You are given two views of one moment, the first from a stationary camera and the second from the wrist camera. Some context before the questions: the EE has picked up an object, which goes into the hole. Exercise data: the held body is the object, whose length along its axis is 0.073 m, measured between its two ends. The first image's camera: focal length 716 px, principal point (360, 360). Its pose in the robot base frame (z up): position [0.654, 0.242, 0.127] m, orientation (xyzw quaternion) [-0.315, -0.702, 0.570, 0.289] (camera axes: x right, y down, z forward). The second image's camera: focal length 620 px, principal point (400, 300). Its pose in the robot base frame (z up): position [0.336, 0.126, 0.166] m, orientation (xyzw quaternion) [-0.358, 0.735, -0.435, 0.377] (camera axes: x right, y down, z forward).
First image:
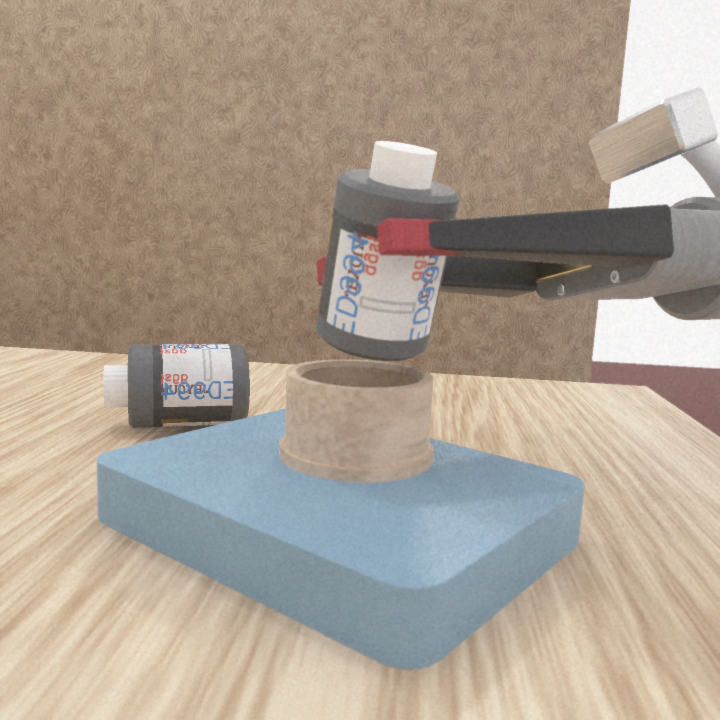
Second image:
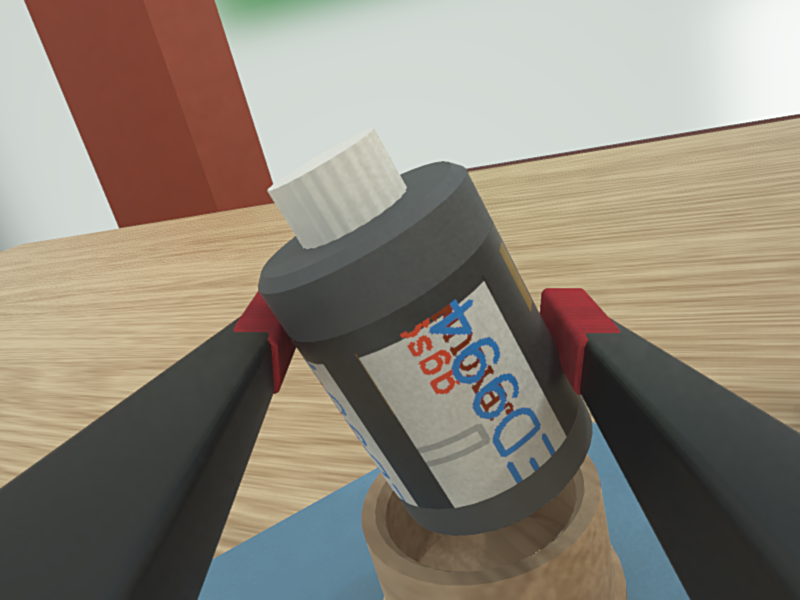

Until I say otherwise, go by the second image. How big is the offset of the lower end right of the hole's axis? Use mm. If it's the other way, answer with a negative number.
6.2
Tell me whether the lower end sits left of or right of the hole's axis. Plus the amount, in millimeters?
right, 6.2 mm
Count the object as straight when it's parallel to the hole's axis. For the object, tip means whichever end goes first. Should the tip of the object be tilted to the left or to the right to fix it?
The tip should be tilted to the left.
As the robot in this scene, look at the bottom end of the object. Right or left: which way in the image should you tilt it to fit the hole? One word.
left
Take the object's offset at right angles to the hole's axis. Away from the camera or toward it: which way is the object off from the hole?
toward
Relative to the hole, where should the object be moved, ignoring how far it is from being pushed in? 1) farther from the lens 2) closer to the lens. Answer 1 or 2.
1
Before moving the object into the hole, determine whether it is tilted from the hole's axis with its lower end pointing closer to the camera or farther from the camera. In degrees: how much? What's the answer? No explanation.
farther, 1 degree
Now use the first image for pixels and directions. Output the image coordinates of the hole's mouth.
(360, 373)
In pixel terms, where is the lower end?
(371, 339)
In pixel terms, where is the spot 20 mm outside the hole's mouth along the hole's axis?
(362, 321)
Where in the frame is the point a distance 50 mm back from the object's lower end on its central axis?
(394, 213)
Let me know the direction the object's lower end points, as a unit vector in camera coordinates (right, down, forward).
[-0.16, 0.90, 0.40]
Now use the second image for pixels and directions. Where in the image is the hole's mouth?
(476, 490)
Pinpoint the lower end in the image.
(497, 459)
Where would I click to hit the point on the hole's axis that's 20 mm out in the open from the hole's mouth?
(458, 418)
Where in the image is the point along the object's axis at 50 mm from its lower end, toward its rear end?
(384, 267)
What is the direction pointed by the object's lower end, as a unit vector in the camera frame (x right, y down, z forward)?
[0.48, 0.81, 0.32]
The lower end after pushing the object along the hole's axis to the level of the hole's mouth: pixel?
(507, 503)
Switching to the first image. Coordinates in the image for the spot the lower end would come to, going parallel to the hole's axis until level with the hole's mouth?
(369, 369)
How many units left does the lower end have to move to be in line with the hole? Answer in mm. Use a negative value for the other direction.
3.8
